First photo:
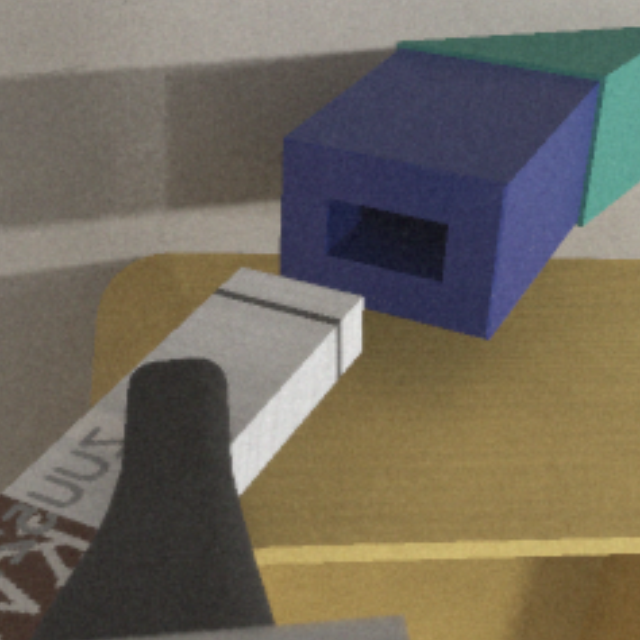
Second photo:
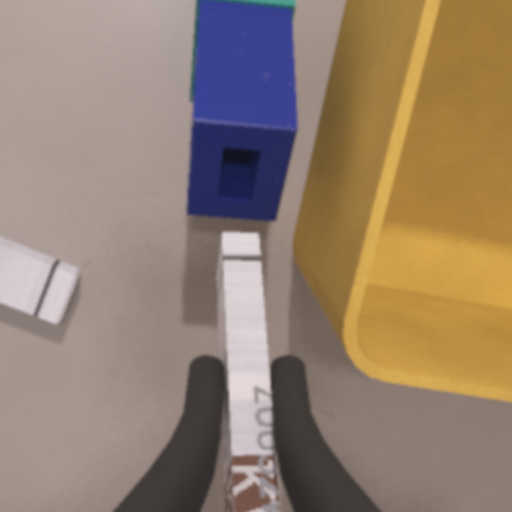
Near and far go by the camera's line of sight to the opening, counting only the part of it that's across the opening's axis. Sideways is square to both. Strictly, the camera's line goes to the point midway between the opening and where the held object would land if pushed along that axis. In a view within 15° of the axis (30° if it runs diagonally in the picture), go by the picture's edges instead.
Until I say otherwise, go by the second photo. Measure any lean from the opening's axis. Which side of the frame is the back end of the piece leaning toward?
Right

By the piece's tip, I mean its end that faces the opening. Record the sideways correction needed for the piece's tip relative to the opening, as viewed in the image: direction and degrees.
Right, 3.0°

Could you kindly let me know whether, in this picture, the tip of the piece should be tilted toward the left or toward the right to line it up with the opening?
The tip should be tilted toward the right.

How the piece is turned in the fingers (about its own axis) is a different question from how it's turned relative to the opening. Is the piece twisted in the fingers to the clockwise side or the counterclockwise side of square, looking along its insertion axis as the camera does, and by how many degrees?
the clockwise side, 6.2 degrees

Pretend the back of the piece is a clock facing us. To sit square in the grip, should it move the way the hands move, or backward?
It should move backward, 6.2°.

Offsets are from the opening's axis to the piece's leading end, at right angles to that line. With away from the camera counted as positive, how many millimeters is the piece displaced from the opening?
1.6 mm

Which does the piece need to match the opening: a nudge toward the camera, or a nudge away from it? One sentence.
It needs a nudge toward the camera.
